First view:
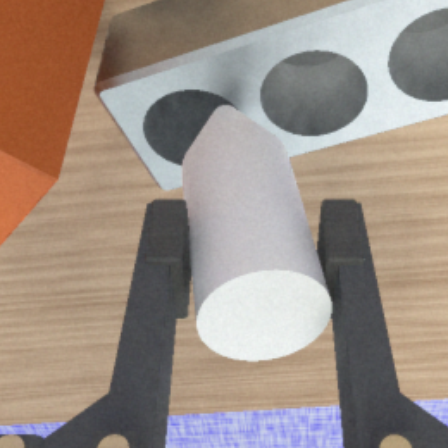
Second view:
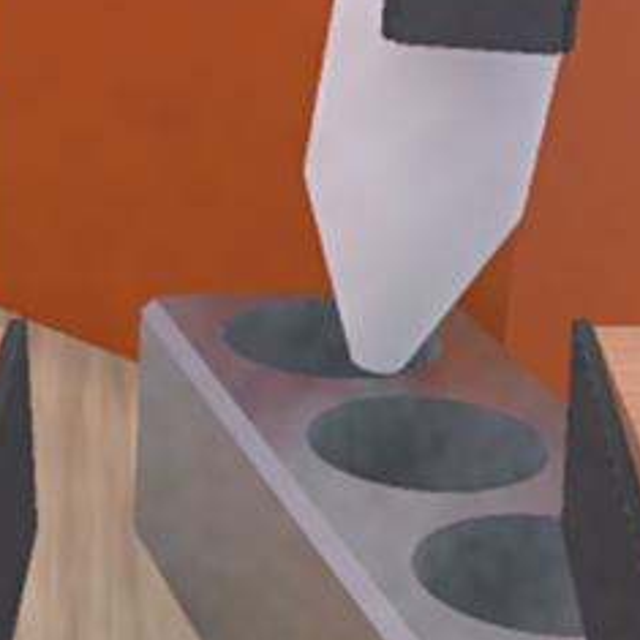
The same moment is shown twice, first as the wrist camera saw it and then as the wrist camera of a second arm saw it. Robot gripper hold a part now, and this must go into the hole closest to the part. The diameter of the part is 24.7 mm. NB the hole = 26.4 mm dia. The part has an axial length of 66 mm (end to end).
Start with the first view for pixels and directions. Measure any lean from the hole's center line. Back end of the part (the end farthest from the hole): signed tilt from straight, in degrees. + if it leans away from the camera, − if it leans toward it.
-7°
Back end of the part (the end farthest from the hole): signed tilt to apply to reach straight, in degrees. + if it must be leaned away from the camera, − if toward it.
7°
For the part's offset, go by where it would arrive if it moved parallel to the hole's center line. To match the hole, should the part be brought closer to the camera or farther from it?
Farther
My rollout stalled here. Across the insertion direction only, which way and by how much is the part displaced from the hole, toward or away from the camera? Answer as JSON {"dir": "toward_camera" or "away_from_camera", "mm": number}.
{"dir": "toward_camera", "mm": 6.3}
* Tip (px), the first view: (225, 115)
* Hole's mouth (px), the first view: (194, 130)
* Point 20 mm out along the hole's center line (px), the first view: (190, 186)
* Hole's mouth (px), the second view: (331, 337)
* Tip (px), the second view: (377, 359)
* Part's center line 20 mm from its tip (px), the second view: (410, 205)
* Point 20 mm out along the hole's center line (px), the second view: (343, 176)
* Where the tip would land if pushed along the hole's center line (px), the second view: (377, 365)
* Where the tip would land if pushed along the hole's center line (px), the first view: (225, 113)
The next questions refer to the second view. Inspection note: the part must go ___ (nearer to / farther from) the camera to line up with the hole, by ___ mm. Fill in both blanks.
Farther from, 8.0 mm
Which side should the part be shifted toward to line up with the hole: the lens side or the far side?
the far side
